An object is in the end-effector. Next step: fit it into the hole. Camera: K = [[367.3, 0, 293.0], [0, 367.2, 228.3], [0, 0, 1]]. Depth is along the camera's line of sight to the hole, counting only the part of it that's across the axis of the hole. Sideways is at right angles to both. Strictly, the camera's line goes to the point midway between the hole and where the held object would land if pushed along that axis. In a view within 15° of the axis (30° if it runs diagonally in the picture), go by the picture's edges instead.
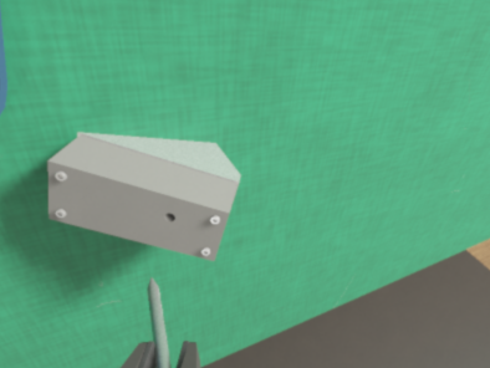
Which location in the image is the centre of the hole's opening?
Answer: [170, 217]
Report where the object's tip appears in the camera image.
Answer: [151, 278]
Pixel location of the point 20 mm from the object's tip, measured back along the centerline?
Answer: [156, 312]
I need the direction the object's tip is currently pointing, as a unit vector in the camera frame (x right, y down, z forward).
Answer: [-0.38, -0.54, 0.75]
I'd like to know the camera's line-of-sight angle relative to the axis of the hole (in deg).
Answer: 37.1
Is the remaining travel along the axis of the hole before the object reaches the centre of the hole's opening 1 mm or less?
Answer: no
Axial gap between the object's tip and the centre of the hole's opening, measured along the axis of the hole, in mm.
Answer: 34.3 mm
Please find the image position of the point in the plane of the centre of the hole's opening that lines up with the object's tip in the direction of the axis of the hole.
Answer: [172, 230]
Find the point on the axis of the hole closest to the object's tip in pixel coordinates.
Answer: [147, 264]
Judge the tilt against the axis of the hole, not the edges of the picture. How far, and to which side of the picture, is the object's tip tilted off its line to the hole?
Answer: 18.7° to the left
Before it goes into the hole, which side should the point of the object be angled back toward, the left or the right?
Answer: It should be angled back toward the right.
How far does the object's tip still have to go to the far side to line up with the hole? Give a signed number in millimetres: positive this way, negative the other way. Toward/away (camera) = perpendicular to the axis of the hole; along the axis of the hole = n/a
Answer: -6.5
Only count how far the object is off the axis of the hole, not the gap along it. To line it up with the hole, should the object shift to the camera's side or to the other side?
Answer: the camera's side
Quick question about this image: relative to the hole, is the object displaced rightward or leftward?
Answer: It's displaced rightward.
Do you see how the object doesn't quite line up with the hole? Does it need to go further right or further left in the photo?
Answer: It needs to go further left.
